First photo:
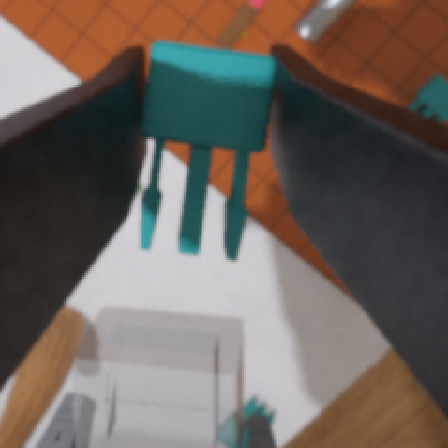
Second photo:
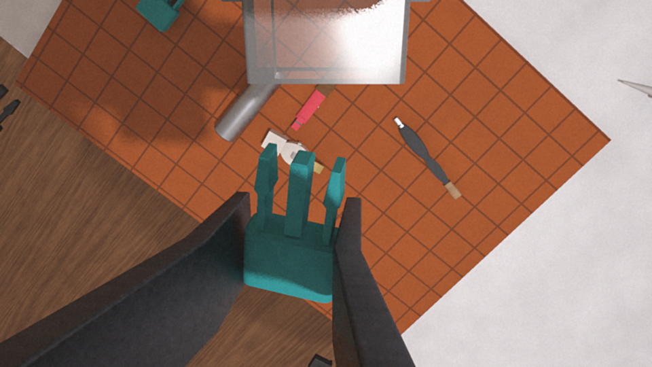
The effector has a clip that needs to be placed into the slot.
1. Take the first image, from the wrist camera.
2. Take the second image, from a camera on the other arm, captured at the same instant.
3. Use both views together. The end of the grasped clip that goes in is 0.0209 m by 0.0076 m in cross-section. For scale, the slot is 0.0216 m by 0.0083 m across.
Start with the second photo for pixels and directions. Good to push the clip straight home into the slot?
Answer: No. Swing the clip's tail end 6.4 degrees to the right and 7.8 degrees nearer to the camera, pivoting on its tip. Turn it 11.2 degrees clockwise, as seen from its tail end. Move the clip 5.2 mm to the right and 0.6 mm further from the camera. Then push it straight in.
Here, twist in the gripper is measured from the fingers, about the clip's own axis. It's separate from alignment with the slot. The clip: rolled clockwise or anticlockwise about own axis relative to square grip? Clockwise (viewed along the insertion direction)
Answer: Anticlockwise
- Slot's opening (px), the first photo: (163, 336)
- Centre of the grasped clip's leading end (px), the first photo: (187, 248)
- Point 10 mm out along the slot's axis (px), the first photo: (163, 287)
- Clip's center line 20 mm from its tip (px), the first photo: (201, 145)
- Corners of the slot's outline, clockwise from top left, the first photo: (117, 319), (219, 329), (214, 355), (104, 344)
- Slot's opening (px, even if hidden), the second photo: (325, 74)
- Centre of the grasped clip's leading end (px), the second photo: (303, 157)
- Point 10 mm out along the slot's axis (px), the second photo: (325, 120)
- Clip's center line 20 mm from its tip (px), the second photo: (296, 226)
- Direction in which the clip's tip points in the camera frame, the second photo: [0.12, -0.84, -0.52]
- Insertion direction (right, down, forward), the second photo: [0.00, -0.91, -0.41]
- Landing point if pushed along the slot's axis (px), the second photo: (301, 75)
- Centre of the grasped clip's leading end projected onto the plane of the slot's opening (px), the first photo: (188, 341)
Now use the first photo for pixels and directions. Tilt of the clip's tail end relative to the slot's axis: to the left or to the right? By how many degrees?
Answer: Right, 8.0 degrees
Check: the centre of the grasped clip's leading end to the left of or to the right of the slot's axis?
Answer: Right
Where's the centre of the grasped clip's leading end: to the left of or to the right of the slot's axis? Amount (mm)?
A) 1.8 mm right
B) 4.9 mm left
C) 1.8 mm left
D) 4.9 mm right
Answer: D
